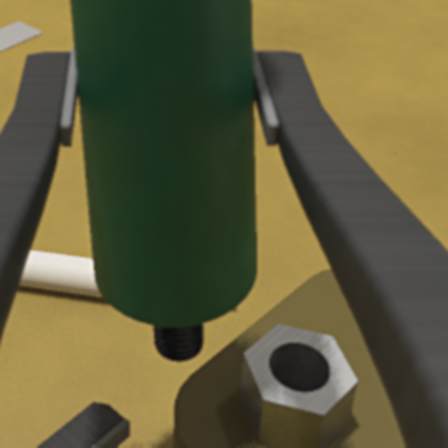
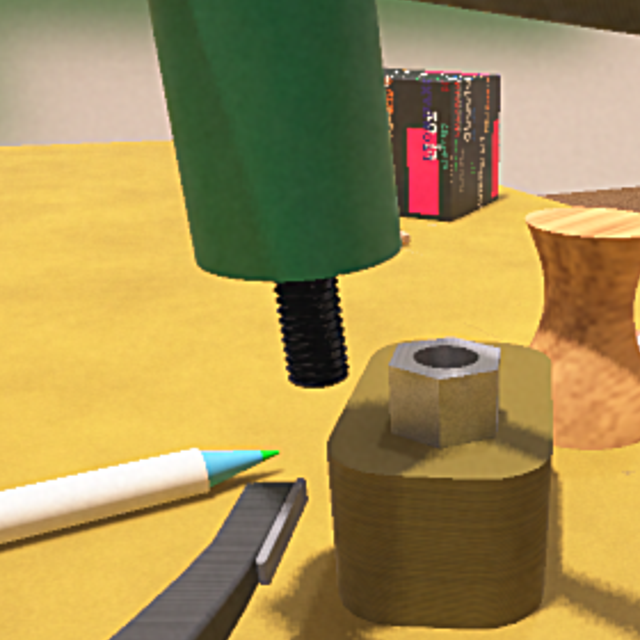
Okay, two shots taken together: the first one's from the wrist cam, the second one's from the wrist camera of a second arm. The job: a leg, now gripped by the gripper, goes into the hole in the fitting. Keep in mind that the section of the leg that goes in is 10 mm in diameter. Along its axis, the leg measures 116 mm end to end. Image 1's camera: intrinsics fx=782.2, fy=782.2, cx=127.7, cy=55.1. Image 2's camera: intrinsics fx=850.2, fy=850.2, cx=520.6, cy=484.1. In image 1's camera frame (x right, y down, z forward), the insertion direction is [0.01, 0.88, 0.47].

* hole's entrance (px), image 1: (299, 366)
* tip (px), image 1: (179, 343)
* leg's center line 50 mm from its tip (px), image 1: (167, 129)
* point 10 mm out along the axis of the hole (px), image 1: (304, 328)
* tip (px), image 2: (319, 377)
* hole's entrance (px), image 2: (446, 356)
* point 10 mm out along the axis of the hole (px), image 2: (445, 300)
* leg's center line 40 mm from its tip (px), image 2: (280, 108)
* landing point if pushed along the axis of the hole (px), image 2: (319, 379)
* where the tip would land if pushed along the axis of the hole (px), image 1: (179, 344)

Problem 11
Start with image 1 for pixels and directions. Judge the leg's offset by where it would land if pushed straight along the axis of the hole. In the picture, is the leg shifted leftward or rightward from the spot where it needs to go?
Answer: It's shifted leftward.

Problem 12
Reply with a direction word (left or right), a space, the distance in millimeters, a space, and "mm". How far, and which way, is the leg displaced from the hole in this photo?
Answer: left 23.1 mm

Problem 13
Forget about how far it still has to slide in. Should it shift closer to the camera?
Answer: Yes

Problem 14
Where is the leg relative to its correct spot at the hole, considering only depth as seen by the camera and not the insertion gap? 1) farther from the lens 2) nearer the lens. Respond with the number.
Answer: 1

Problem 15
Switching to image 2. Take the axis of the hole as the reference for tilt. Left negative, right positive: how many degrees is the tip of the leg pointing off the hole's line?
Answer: 3°

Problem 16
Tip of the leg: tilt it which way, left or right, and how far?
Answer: 3° to the left
